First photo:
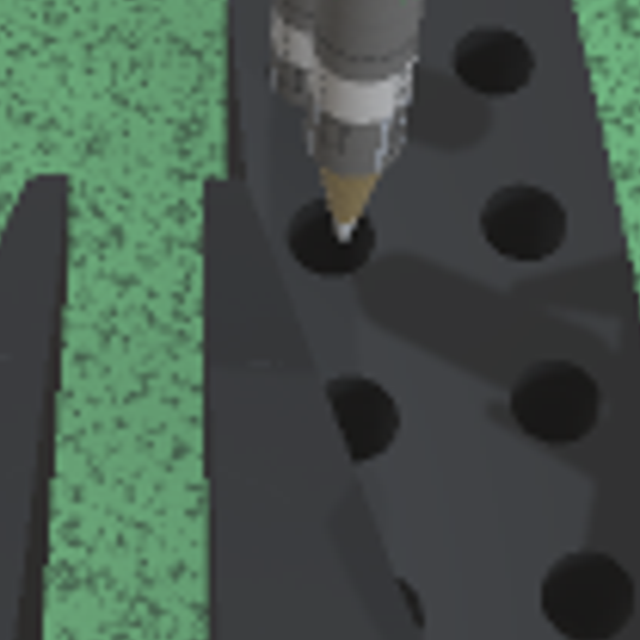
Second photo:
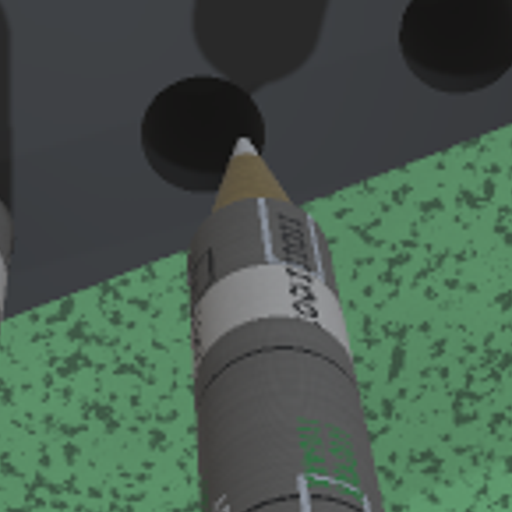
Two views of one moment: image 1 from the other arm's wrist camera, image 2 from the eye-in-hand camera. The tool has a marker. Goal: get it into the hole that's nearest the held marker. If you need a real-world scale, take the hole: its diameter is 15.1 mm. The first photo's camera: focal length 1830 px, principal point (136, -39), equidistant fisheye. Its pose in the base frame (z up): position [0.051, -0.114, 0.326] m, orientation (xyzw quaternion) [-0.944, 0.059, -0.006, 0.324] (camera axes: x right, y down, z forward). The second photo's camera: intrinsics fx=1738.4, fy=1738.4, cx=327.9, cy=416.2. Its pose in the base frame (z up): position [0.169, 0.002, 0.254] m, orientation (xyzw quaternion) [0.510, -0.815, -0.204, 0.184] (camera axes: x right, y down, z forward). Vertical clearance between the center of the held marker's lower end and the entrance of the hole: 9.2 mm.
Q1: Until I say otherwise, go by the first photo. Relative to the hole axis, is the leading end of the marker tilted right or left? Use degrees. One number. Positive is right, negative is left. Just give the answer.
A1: +1

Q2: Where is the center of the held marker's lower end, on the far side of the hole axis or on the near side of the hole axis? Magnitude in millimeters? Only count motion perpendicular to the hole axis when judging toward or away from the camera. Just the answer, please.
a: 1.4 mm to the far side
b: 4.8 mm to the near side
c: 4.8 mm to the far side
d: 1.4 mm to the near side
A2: b

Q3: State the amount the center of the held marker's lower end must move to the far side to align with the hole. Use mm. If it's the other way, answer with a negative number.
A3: +4.8
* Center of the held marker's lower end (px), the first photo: (342, 236)
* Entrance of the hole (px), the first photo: (330, 236)
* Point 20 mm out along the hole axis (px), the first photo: (338, 175)
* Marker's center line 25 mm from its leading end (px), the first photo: (351, 155)
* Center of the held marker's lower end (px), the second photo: (243, 143)
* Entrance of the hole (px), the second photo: (203, 135)
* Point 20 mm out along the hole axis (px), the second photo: (208, 204)
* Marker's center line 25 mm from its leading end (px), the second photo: (255, 238)
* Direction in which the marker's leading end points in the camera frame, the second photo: [-0.09, -0.53, 0.84]
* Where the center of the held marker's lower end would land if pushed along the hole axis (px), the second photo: (239, 114)
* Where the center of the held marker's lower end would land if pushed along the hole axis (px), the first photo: (338, 262)
